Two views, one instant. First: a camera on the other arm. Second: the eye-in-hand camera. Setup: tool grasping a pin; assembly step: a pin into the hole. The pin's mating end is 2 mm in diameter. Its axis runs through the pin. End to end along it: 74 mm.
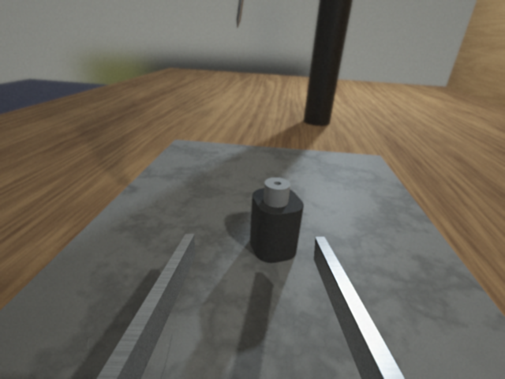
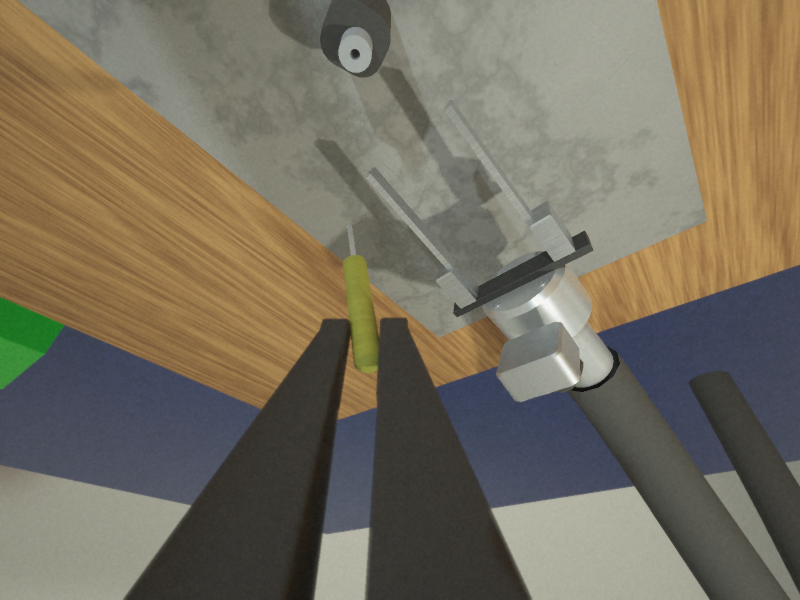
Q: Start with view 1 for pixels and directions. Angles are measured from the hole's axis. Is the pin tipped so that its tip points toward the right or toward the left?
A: Its tip points toward the left.

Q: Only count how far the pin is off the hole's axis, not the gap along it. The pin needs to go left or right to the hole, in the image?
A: Right

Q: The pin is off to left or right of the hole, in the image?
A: Left

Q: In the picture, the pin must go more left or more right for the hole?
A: More right

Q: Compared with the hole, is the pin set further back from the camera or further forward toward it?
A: Further forward

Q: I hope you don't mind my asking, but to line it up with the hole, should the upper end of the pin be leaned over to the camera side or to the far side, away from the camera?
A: Far side

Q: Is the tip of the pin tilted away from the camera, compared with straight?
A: Yes
